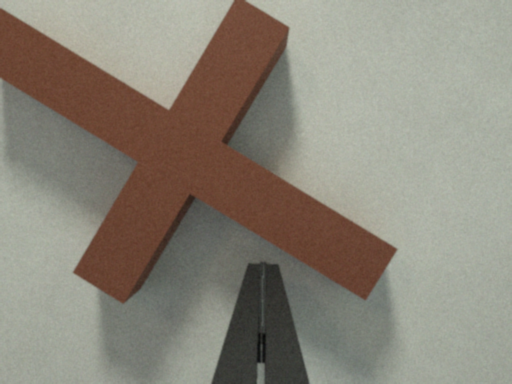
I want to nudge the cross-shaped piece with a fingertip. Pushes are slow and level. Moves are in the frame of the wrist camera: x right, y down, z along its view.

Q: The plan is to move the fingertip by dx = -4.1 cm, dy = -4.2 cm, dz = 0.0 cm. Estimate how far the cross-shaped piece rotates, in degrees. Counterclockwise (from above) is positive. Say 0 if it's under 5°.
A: -10
